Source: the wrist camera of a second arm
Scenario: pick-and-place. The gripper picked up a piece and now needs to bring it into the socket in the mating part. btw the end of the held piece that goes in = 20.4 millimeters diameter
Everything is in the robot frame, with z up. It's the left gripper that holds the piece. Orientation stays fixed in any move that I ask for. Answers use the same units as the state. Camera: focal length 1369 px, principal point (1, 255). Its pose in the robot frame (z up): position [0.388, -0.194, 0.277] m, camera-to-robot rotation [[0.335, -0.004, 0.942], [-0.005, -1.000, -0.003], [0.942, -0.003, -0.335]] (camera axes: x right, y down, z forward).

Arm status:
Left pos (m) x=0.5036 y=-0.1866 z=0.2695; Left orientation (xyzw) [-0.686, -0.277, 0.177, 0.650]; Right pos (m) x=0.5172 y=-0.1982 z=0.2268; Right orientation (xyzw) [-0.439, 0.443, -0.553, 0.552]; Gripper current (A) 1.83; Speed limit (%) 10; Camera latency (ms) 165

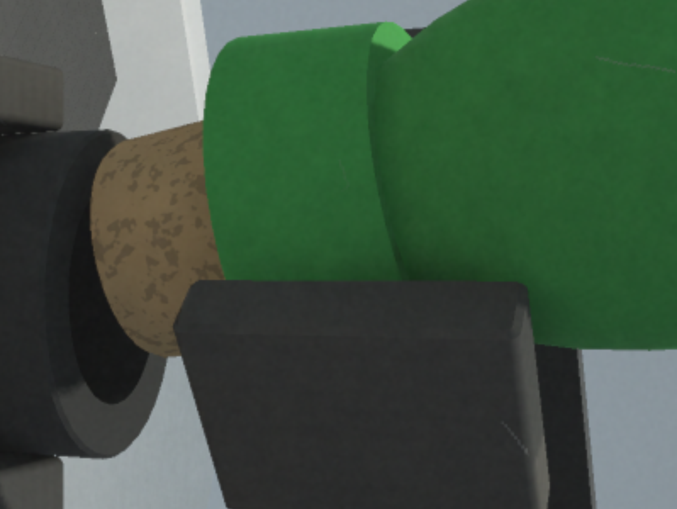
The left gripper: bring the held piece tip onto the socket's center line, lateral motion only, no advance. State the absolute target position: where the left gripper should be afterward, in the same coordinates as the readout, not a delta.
x=0.5070 y=-0.1908 z=0.2700
